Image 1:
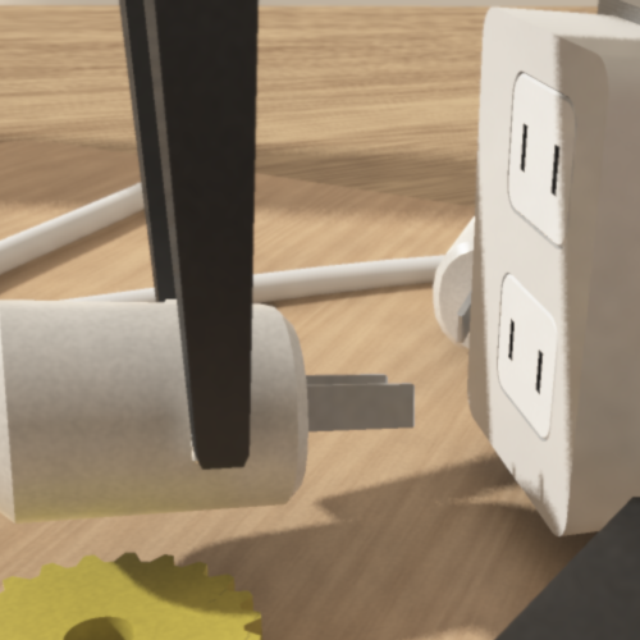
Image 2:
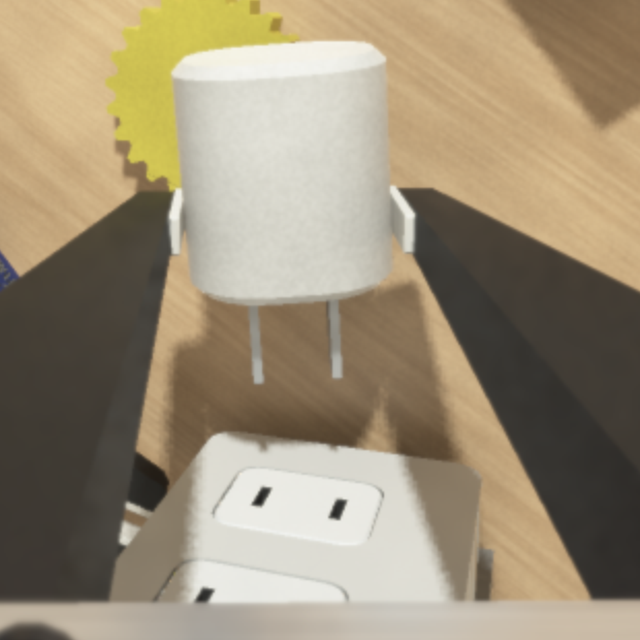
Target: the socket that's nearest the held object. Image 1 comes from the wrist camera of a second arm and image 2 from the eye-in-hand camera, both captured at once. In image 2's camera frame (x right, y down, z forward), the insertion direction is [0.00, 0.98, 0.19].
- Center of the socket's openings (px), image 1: [524, 355]
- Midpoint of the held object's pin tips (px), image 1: [400, 399]
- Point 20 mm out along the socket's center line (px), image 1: [397, 364]
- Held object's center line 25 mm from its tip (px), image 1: [223, 404]
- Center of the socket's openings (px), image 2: [299, 502]
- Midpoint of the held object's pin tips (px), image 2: [296, 373]
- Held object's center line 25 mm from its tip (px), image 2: [287, 228]
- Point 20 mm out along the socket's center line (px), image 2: [301, 386]
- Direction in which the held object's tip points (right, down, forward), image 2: [0.08, 0.97, 0.25]
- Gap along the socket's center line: 20.0 mm
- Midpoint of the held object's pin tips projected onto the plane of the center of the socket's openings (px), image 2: [295, 486]
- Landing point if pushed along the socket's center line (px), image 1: [527, 389]

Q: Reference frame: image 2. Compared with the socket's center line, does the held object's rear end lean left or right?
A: Left

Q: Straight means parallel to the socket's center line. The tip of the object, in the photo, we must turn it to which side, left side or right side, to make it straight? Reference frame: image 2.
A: left

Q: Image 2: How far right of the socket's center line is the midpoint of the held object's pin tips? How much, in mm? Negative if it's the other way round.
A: -0.8

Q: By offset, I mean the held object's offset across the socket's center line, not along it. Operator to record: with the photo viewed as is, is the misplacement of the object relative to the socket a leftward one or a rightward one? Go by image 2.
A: Leftward

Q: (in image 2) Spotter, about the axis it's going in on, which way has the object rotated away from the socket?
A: Counterclockwise

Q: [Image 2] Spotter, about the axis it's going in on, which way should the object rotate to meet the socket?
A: Clockwise

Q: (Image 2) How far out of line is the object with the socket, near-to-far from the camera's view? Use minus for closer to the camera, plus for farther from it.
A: +5.2 mm

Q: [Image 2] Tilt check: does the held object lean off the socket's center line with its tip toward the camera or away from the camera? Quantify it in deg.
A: 4° away
